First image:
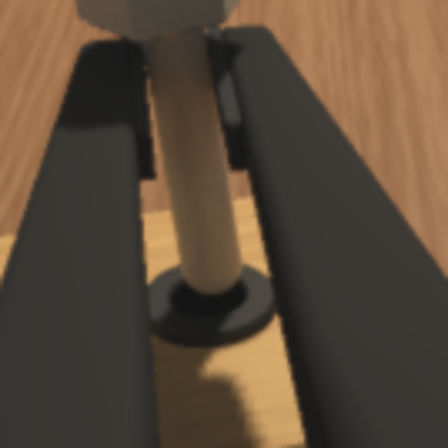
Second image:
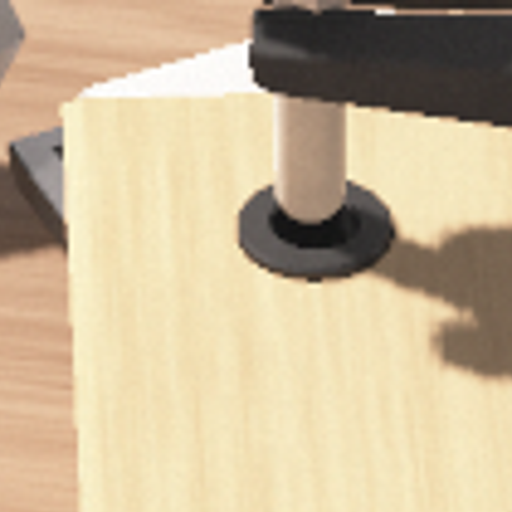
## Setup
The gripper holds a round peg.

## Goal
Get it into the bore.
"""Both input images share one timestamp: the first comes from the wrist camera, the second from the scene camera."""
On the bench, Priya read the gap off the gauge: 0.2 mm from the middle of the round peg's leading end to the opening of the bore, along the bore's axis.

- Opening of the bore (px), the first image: (207, 294)
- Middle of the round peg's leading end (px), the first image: (215, 288)
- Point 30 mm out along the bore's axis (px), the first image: (180, 1)
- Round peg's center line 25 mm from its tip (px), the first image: (175, 50)
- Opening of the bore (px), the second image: (314, 220)
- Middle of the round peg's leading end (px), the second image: (310, 212)
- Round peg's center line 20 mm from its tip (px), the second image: (310, 36)
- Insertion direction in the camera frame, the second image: [-0.04, 0.66, 0.75]
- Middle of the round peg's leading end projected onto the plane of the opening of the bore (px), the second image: (310, 214)
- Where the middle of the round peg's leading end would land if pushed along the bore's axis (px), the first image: (216, 290)

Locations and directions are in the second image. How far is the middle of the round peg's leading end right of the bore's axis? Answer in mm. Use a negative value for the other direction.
-0.4

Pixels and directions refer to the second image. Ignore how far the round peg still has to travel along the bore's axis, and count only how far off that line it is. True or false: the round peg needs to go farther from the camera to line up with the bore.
False

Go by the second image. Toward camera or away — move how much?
0.9 mm toward the camera.

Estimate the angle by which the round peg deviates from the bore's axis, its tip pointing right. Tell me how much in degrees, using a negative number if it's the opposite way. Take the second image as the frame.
-1

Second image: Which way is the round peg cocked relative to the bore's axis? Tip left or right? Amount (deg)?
Left, 1 degree

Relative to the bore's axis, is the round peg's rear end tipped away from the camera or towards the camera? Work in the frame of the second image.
Towards

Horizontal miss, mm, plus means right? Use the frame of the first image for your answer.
0.9 mm

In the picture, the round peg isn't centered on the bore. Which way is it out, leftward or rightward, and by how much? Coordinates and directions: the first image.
Rightward, 0.9 mm

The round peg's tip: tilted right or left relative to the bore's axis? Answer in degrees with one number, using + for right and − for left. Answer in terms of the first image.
4

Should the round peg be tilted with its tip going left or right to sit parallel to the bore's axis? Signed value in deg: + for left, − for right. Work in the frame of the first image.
4
